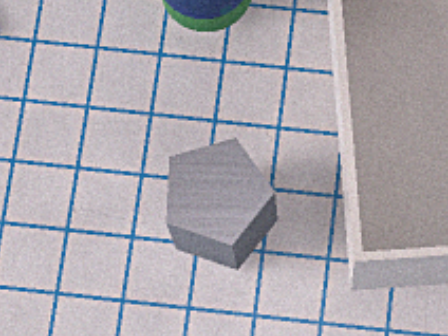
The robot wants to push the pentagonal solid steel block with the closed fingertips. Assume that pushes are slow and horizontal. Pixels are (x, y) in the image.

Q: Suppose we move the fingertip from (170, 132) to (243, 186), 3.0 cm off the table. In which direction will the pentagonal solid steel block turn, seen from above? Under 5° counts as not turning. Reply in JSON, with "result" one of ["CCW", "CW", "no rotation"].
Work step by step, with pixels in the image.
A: In the image, it goes mostly right.
The center of mass is at (219, 205). Projected to the push's height, it's at (217, 199).
The push's line passes above the center of mass.
Pushing right, above the center of mass, turns it clockwise.
Answer: {"result": "CW"}
